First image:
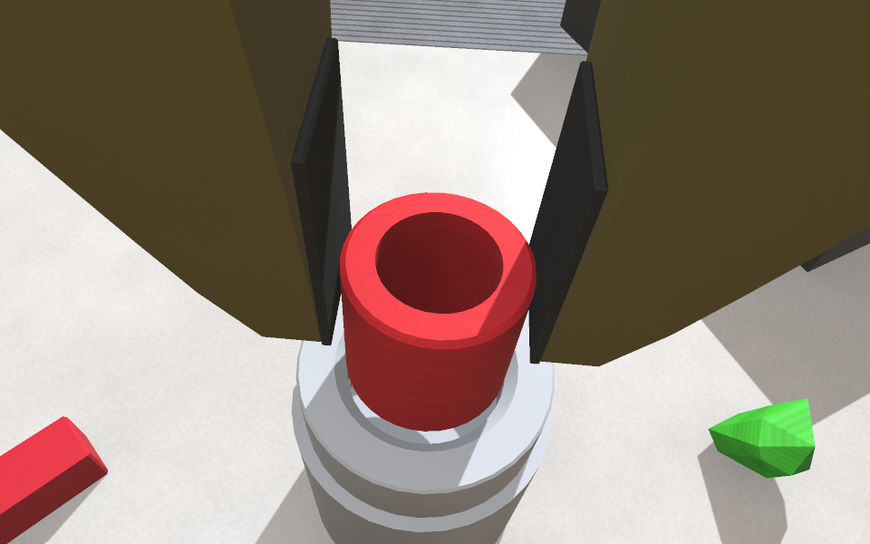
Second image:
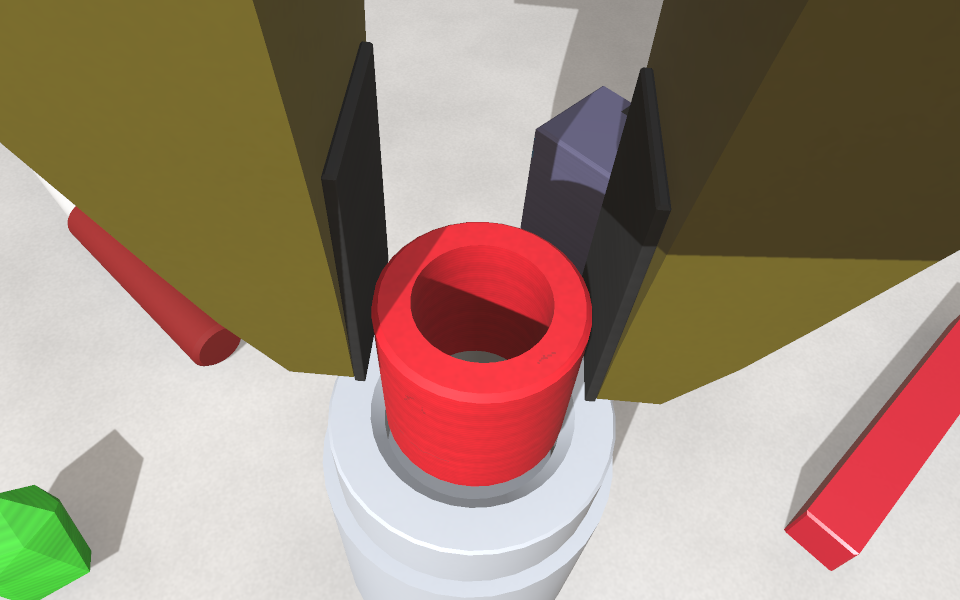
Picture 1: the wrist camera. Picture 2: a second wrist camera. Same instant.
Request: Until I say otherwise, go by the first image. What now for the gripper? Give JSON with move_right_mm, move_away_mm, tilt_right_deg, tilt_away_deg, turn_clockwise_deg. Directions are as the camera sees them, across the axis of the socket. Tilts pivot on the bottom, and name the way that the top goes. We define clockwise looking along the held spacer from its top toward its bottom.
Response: {"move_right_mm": 0.1, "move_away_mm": 0.0, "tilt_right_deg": -1, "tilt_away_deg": -1, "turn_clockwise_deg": 0}
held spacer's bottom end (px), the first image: (426, 355)
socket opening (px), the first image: (427, 362)
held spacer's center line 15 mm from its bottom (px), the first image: (434, 297)
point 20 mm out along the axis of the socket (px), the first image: (434, 286)
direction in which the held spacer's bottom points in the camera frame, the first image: [-0.08, 0.60, 0.79]
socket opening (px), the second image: (473, 407)
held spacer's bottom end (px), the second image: (475, 400)
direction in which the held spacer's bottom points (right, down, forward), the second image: [-0.04, 0.58, 0.81]
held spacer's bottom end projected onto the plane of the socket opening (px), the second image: (474, 407)
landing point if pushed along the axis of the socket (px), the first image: (426, 362)
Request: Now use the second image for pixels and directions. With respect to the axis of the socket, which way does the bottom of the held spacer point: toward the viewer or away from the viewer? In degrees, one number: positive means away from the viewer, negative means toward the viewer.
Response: 1
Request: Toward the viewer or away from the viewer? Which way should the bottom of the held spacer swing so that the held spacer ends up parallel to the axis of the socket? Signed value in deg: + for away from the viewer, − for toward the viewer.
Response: -1
